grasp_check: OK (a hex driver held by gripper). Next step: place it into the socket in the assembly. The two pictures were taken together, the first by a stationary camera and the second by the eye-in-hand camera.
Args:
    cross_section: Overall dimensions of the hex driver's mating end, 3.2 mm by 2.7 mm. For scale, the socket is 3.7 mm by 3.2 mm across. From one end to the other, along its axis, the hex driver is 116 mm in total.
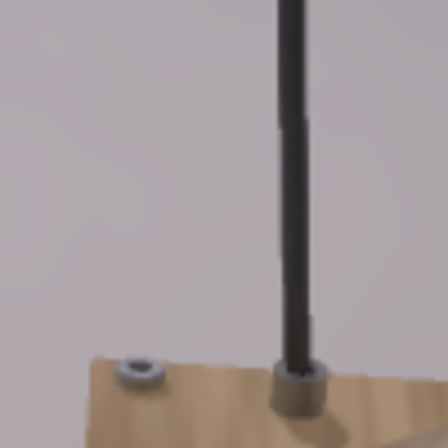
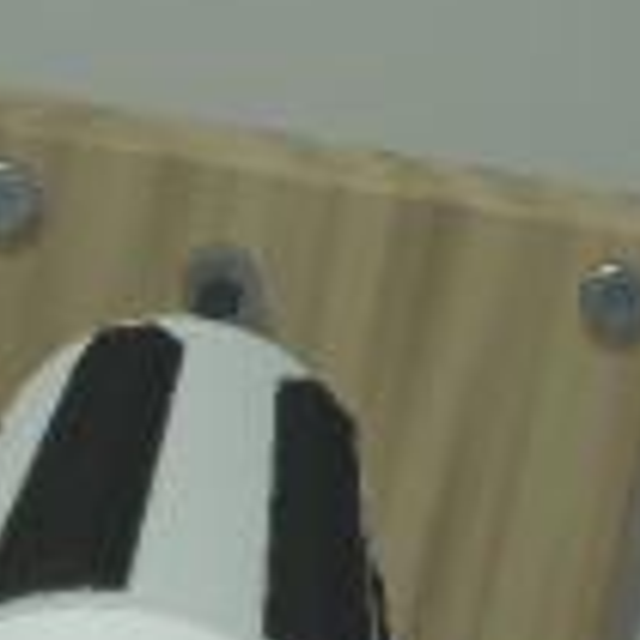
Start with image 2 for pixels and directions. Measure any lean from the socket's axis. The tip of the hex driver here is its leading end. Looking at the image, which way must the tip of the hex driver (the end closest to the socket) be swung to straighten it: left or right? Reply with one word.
left

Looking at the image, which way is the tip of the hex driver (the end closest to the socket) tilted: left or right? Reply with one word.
right

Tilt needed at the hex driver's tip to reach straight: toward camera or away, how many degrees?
Toward, 6°

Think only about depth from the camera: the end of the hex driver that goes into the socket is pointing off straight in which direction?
Away from the camera

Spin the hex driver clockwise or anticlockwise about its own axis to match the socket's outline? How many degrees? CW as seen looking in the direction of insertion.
Hard to tell from this view: somewhere between 33° clockwise and 3° anticlockwise. A closer look or another angle would help.

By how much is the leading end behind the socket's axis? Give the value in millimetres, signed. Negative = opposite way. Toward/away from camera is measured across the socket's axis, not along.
0
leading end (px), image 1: (297, 366)
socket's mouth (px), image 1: (301, 369)
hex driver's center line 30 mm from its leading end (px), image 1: (293, 109)
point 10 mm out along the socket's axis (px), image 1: (309, 288)
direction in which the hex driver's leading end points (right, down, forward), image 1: [0.00, 0.92, 0.38]
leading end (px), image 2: (215, 296)
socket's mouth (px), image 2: (221, 296)
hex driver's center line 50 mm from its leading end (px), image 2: (184, 449)
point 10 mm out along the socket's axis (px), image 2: (228, 334)
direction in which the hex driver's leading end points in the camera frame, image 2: [0.00, -0.23, 0.97]
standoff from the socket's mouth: 0 mm
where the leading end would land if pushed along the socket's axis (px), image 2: (215, 295)
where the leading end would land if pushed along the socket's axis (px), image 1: (296, 368)

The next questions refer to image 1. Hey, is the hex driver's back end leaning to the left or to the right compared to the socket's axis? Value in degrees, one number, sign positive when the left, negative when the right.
6

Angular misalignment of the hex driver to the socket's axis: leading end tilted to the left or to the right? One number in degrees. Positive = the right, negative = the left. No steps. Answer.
6
